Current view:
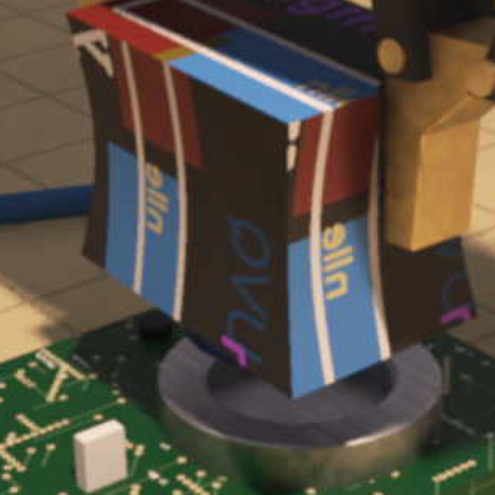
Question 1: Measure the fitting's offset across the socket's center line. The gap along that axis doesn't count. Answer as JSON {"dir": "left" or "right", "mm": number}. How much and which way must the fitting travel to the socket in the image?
{"dir": "right", "mm": 4.1}
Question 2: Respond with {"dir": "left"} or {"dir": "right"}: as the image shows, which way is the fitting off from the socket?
{"dir": "left"}
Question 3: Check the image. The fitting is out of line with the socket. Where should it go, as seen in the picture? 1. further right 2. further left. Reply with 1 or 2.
1
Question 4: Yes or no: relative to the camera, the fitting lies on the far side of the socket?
No
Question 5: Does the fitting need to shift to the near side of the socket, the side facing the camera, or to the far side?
far
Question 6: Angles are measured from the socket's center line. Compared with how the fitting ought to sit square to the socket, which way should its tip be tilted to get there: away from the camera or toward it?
Toward it
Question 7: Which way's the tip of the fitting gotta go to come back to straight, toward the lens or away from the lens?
Toward
